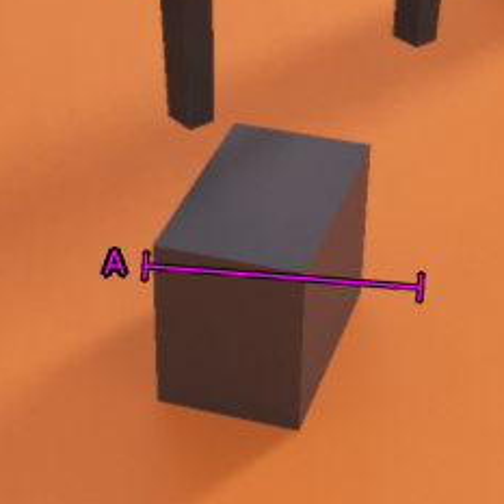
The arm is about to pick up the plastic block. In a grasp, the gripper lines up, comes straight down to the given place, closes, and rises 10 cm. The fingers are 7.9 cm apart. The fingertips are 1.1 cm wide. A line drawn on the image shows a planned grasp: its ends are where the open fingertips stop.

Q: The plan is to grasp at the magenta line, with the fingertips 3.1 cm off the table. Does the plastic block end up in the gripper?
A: Yes
